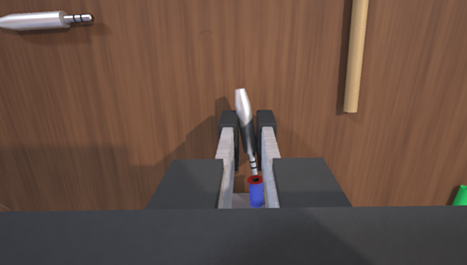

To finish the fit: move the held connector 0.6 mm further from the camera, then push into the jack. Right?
Not yet. That move goes the wrong way. Tilt the held connector's back end 6 deg to the right, pivoting on its tip. Move the held connector 0.6 mm nearer to the camera. Then push it straight in.
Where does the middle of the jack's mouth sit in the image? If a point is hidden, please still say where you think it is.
(255, 179)
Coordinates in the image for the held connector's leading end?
(255, 174)
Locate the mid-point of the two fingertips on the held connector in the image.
(247, 131)
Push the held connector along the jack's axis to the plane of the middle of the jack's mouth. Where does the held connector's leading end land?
(255, 179)
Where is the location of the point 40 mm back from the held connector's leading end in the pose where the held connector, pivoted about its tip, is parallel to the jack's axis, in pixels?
(250, 100)
